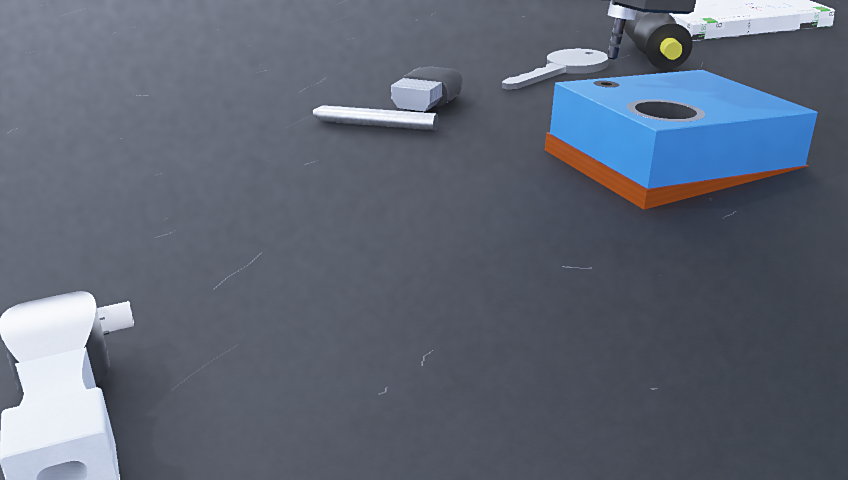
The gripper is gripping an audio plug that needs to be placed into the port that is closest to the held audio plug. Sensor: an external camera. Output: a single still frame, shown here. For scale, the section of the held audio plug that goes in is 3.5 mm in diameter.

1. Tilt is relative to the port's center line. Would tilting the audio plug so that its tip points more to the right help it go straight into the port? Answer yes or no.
yes

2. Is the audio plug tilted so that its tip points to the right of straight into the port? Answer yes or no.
no

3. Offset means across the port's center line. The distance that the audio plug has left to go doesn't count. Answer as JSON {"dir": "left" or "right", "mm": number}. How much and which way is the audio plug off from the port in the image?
{"dir": "right", "mm": 1}
